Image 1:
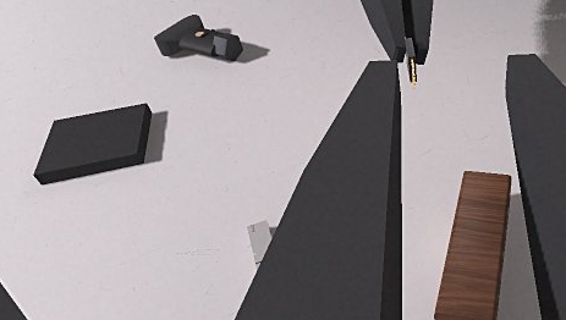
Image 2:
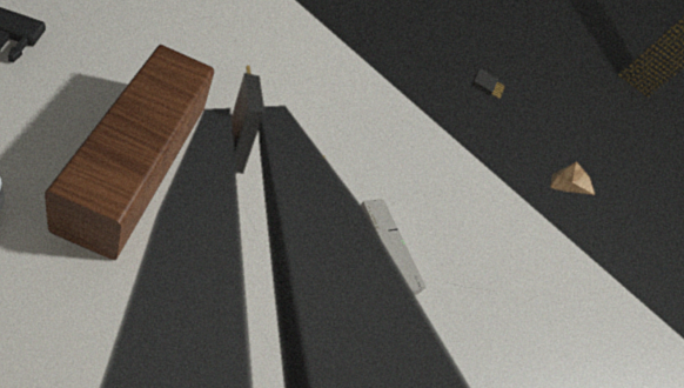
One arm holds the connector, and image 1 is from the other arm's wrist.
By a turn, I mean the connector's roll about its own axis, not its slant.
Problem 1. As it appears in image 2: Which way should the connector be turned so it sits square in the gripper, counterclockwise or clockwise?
Counterclockwise
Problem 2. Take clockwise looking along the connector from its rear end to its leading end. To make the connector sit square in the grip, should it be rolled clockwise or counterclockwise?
Counterclockwise
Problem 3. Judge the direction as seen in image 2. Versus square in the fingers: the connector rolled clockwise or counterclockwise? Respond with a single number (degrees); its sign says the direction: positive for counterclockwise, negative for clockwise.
-15
